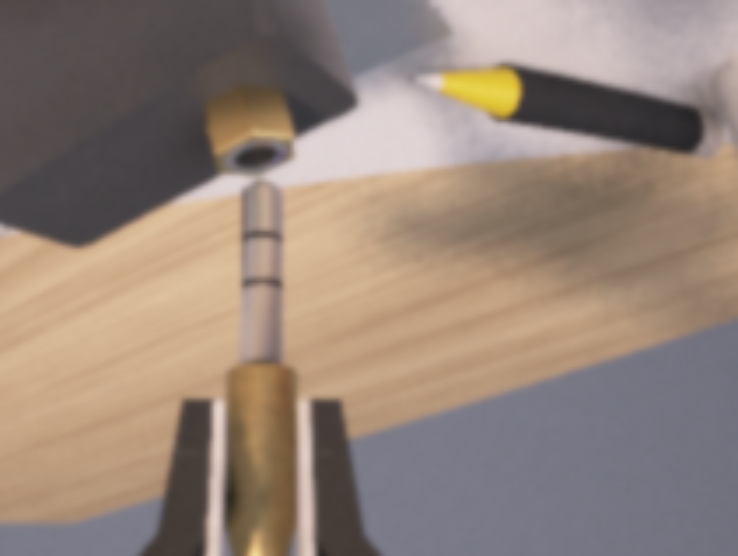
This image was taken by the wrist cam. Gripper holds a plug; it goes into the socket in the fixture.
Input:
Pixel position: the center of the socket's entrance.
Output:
(256, 156)
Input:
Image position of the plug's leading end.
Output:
(261, 187)
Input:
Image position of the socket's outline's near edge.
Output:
(253, 146)
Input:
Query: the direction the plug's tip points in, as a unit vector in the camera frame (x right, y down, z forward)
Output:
[0.02, -0.98, 0.20]
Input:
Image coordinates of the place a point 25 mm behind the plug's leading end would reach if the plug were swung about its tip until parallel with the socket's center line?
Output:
(297, 336)
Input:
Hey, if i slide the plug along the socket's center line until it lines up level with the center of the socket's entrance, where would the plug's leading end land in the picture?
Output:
(255, 161)
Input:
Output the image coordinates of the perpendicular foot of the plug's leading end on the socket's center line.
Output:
(262, 182)
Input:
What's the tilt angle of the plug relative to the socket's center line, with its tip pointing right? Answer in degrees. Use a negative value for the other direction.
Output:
12
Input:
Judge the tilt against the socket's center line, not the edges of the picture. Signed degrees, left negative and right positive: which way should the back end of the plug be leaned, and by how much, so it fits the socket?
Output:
+12°
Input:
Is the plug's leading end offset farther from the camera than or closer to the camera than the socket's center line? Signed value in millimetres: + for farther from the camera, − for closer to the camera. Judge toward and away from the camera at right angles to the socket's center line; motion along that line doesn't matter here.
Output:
1
